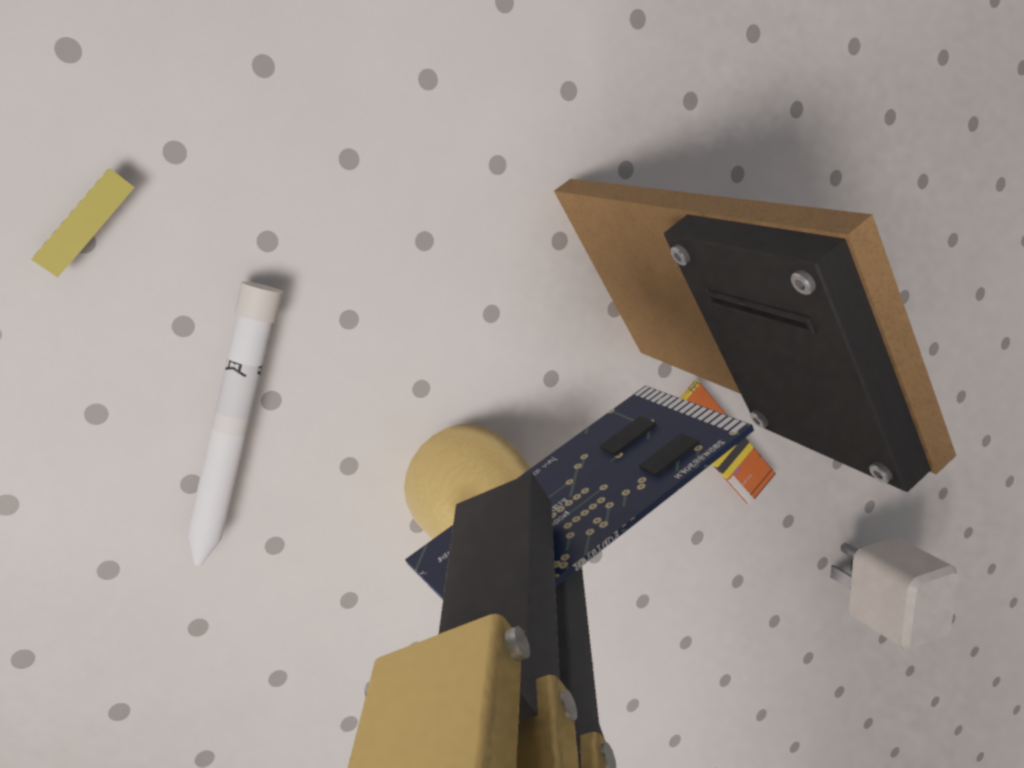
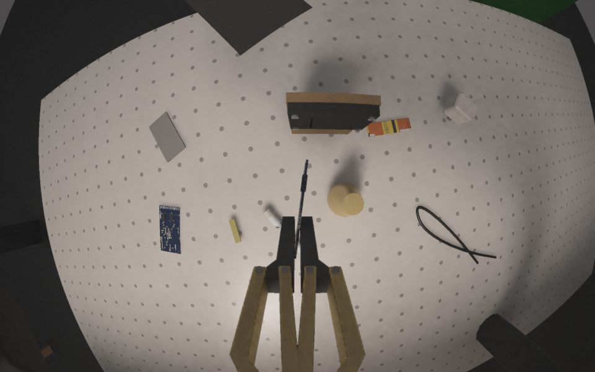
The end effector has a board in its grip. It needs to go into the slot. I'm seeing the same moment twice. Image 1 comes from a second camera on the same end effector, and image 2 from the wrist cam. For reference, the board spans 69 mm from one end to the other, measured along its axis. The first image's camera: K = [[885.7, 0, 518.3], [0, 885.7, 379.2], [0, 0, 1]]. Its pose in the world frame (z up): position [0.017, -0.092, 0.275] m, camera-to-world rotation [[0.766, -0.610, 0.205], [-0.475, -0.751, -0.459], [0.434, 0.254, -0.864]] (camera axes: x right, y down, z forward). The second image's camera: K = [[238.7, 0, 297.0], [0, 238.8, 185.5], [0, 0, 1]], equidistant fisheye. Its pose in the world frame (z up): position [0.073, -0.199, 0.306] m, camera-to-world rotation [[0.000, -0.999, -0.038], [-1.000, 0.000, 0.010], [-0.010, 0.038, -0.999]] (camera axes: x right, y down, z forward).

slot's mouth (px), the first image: [755, 311]
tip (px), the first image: [696, 405]
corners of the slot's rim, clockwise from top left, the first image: [709, 296], [805, 322], [807, 329], [712, 302]
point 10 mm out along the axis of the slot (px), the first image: [726, 335]
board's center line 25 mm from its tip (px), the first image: [610, 470]
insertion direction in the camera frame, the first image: [0.77, -0.61, 0.21]
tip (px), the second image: [306, 162]
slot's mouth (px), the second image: [311, 123]
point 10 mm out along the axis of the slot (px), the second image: [311, 135]
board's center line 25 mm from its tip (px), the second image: [302, 195]
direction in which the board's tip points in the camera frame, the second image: [0.12, -0.99, 0.04]
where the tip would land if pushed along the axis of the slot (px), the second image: [306, 118]
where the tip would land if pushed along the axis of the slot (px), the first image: [807, 311]
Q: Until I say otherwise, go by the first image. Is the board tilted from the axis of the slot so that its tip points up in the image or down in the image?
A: down
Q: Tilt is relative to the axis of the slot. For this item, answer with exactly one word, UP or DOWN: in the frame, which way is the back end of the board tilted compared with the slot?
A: UP
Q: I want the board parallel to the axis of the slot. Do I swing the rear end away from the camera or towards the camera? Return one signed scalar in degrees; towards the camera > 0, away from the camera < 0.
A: -8
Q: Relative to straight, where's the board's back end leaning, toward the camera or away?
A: It's leaning toward the camera.
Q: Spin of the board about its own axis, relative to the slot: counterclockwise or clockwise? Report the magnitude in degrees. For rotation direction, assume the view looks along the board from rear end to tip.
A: 1 degree clockwise
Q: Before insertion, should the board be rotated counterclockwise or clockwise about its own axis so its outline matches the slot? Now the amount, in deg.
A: 1 degree counterclockwise
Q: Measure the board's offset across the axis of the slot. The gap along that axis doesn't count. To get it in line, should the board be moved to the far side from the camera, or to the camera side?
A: To the far side from the camera, 19.3 mm.
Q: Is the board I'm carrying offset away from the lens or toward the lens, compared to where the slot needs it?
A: It's offset toward the lens.
